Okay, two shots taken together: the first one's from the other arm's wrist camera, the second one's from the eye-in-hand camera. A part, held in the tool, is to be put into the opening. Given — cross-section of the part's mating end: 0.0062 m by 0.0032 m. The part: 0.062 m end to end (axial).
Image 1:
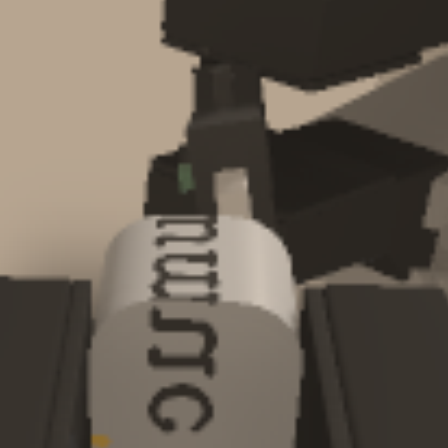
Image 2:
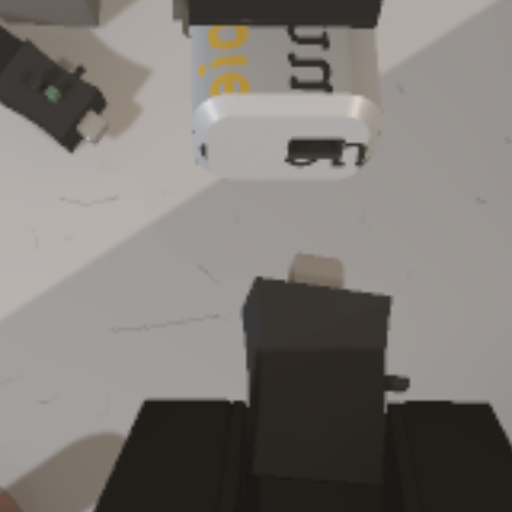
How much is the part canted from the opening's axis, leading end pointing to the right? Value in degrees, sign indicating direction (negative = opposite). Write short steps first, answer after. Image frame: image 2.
Leading end at (315, 261)
20 mm back along its center line: (315, 417)
If it were straight, that would be at (325, 419)
The difference has a component of 9.9 px to the left
At about 8.78 px/mm, that's 9.9 / 8.78 = 1.1 mm
Its back end leans asin(1.1 / 20) = 3° that way, so its leading end points to the right
=> 3

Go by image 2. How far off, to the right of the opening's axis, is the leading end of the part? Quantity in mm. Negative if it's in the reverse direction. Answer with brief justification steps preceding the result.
Leading end at (315, 261), opening at (315, 148)
Gap along the axis ≈ 18.3 mm
Pushed straight in, it lands at (307, 130)
Its miss has a component of 7.1 px to the left
Scale that way ≈ 7.9 px/mm
Offset = 7.1 / 7.9 = 0.9 mm
=> -0.9

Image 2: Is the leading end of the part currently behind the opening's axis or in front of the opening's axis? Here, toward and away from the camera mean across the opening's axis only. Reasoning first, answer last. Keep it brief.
Image 2: leading end at (315, 261), opening at (315, 148)
Image 1: leading end at (233, 217), opening at (198, 292)
Let g be the gap along the axis, d the offset away from image 2's camera, and s the offset to the right in image 2
s ≈ -0.9 mm
In image 2 it looks 12.5 mm out along the axis: 0.81 g + 0.59 d = 12.5
In image 1 it looks 3.5 mm across the axis (right is positive): -0.99 d + 0.17 s = 3.5
Solving: g = 18.1 mm, d = -3.7 mm
=> In front

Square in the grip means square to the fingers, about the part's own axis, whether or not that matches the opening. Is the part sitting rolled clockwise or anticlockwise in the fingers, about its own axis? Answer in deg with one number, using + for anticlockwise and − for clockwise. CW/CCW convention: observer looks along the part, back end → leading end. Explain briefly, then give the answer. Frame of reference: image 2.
Across its leading end, its midline runs from (294, 258) to (336, 265)
Square in the fingers, that would run from (293, 261) to (337, 262)
So it's rolled about 15° clockwise
=> -15

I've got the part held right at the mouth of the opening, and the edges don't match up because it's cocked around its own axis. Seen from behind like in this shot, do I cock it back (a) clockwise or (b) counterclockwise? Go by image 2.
b

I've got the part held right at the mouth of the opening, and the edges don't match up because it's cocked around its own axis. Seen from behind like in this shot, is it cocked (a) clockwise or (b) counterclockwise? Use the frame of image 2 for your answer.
a

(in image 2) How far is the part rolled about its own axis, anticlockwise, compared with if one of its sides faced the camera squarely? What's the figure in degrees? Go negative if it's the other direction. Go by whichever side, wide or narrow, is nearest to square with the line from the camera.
-16

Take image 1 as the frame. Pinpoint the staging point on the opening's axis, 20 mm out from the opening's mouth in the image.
(199, 196)

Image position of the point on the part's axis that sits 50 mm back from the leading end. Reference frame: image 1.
(234, 79)

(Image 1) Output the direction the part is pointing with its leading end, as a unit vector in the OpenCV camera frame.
[-0.06, 0.55, -0.83]

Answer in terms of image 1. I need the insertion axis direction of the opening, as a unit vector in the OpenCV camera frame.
[-0.04, 0.60, -0.80]

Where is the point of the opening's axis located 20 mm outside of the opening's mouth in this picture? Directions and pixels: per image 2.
(324, 289)

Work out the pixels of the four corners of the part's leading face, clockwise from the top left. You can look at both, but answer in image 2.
(297, 252), (340, 259), (333, 270), (291, 264)

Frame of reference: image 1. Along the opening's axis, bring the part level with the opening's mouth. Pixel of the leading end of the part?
(237, 307)

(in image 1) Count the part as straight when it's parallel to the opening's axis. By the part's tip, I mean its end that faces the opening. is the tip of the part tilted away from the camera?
no

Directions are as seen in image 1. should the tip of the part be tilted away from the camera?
yes
